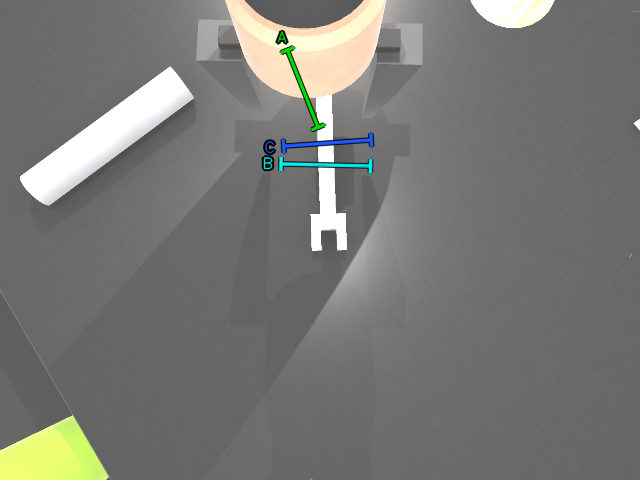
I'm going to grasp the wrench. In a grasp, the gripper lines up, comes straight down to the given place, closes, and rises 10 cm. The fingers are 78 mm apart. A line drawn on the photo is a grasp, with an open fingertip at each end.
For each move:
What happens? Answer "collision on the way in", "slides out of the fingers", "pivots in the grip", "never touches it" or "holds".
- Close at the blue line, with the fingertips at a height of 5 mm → holds
